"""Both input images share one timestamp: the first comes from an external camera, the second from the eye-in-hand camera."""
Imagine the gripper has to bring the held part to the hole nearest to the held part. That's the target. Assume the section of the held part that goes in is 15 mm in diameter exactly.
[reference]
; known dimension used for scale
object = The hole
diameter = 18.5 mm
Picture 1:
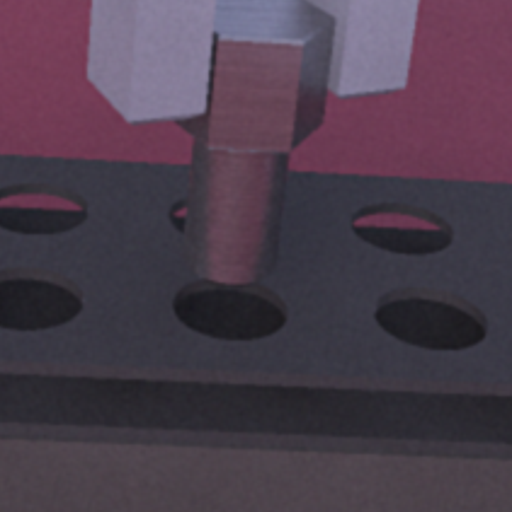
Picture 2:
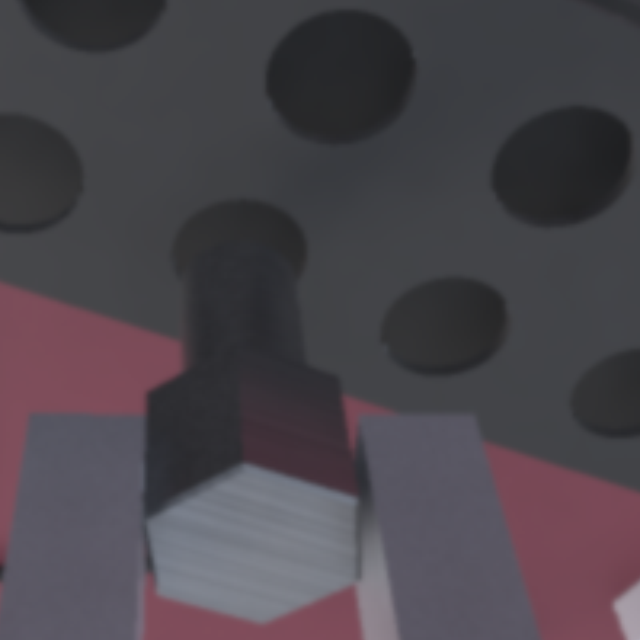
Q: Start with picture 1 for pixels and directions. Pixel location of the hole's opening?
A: (230, 308)

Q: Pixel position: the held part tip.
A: (228, 269)

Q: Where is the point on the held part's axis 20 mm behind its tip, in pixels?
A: (240, 157)

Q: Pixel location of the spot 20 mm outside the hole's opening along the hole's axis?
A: (242, 197)

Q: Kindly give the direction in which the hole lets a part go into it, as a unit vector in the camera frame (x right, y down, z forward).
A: [-0.09, 0.92, 0.37]

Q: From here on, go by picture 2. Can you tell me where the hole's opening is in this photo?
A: (239, 255)

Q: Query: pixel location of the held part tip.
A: (238, 278)

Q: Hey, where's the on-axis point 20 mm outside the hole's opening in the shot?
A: (246, 353)

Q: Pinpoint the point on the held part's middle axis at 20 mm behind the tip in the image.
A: (244, 383)

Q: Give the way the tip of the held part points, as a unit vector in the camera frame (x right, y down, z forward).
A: [0.00, -0.58, 0.81]

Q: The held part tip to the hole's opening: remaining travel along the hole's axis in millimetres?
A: 6.5 mm

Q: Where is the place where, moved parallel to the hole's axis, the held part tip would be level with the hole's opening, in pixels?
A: (236, 248)

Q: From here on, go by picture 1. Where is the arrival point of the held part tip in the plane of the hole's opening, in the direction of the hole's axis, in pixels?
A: (224, 304)
